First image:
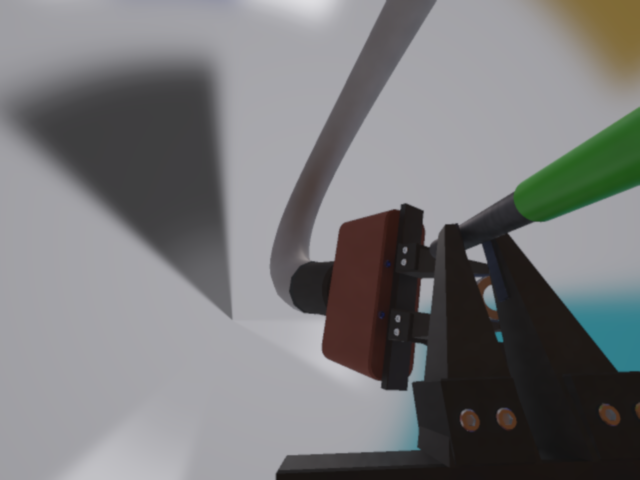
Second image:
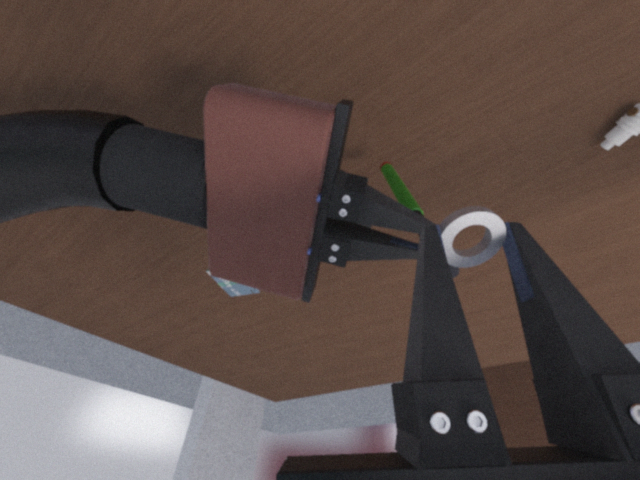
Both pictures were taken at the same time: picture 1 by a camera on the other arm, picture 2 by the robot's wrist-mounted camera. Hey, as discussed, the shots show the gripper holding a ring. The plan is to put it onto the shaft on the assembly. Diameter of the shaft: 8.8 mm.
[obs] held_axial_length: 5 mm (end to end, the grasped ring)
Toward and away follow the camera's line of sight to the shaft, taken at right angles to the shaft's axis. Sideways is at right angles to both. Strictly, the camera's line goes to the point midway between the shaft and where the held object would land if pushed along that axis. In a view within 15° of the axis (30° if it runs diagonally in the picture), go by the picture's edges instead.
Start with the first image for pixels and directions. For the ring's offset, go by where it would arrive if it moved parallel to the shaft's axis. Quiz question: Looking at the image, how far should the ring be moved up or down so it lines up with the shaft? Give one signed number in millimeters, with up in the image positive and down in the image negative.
+27 mm
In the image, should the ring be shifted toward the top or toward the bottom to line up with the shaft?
Toward the top
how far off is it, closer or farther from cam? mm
farther, 32 mm
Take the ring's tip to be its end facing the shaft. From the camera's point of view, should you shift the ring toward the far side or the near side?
The near side
